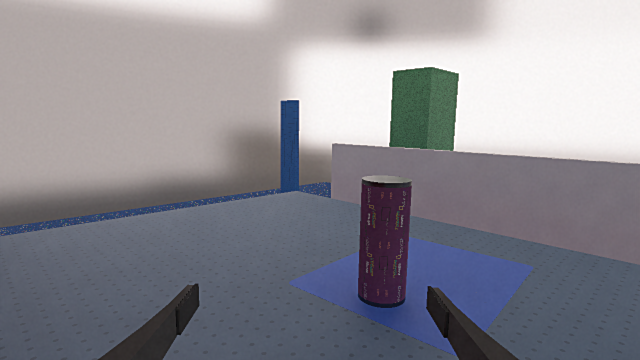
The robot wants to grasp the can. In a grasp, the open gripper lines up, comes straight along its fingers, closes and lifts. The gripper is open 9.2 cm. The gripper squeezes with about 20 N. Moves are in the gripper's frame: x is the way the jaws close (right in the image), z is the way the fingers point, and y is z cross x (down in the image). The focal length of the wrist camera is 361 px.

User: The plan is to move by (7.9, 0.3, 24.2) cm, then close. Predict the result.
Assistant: It's held firmly, and lifts cleanly.

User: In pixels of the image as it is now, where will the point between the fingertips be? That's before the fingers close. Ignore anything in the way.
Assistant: (388, 192)

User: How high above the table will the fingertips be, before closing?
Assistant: 12.0 cm
